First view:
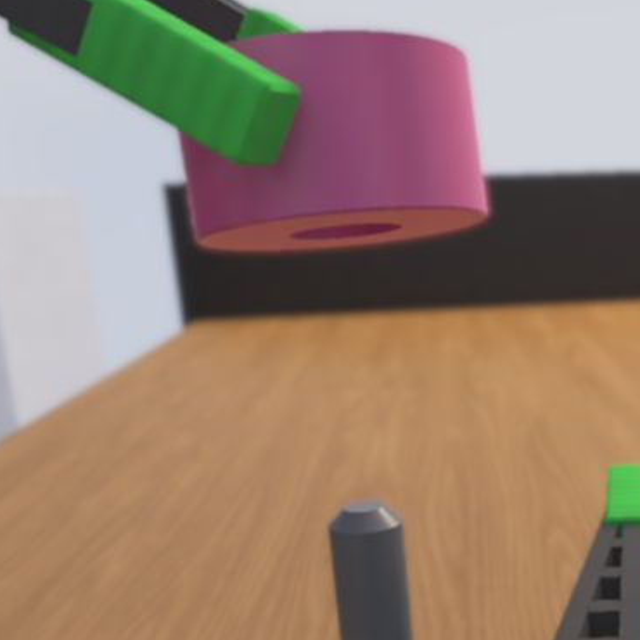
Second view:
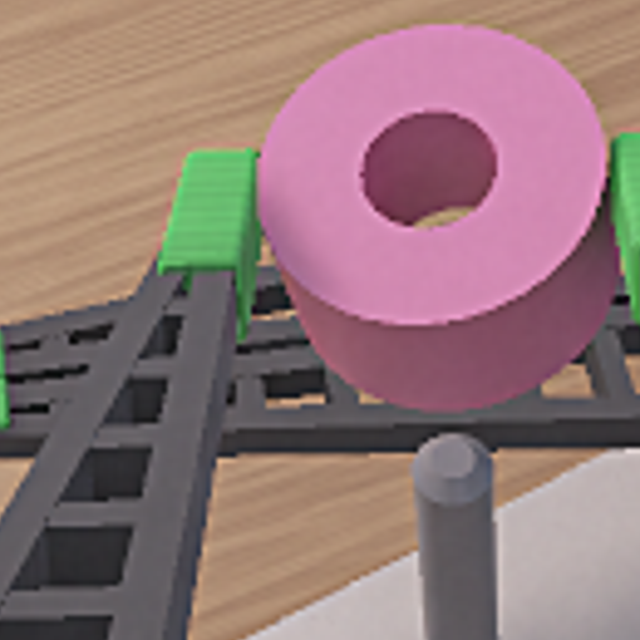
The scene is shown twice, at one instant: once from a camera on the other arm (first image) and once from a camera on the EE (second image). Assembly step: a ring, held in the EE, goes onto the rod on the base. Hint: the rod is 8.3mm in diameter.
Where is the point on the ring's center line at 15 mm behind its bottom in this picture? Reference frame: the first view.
x=323, y=80
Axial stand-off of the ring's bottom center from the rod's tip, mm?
30 mm
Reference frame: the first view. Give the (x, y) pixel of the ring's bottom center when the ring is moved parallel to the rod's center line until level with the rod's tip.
x=372, y=509
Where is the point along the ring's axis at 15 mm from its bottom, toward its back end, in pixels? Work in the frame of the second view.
x=430, y=174
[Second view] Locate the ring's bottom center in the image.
x=455, y=264
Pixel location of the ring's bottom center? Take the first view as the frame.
x=346, y=231
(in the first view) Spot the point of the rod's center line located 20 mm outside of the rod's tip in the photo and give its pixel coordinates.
x=346, y=326
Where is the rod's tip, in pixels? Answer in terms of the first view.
x=363, y=506
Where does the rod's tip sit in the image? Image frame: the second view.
x=452, y=458
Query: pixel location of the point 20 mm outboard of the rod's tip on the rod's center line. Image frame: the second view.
x=447, y=342
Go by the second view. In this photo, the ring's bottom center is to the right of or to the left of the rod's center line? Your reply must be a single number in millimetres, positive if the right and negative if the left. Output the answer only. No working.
1
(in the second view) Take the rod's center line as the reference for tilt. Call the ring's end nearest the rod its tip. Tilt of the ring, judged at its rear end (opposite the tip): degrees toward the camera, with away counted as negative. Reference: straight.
6.3°
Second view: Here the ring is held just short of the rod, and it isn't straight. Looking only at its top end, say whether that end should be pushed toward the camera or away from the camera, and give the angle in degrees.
Away from the camera, 6.3°
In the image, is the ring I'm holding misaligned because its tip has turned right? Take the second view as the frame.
Yes
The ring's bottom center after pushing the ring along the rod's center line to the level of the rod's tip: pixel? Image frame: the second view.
x=463, y=445
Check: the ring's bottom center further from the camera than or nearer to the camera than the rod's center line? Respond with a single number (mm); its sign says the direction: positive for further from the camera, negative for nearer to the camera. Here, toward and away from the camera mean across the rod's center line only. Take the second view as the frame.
2
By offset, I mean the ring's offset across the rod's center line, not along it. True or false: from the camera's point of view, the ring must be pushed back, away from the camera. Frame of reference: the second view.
False
